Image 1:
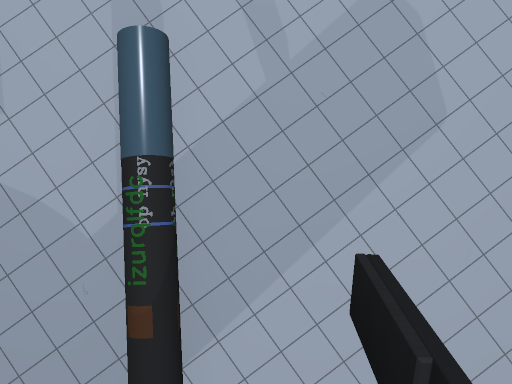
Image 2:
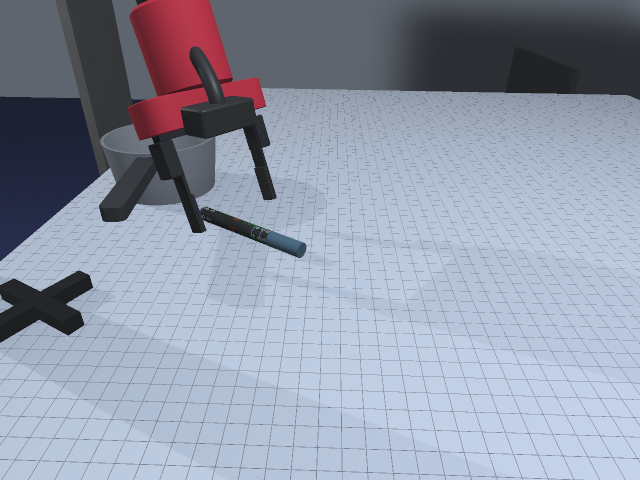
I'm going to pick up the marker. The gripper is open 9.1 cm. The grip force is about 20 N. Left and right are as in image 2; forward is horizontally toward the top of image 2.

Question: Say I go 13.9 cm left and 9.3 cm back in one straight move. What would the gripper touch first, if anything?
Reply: The pan
